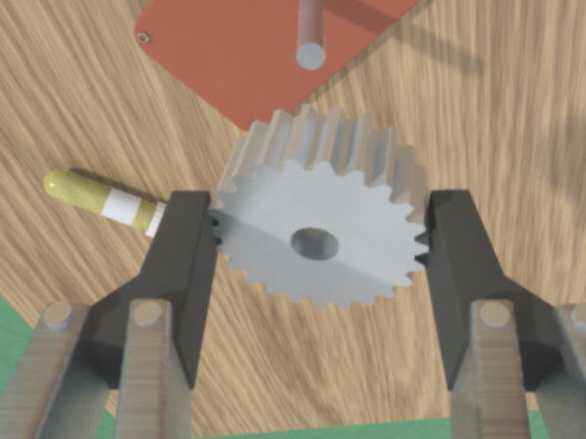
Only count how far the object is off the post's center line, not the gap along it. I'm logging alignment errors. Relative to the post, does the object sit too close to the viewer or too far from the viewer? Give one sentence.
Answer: It sits too far from the viewer.
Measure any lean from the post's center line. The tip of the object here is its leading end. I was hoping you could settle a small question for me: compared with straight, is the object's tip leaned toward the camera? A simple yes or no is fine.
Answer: Yes
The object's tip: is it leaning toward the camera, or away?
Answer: toward
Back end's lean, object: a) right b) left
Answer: b
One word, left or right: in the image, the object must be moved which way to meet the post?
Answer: left
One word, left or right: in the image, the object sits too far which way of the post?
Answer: right
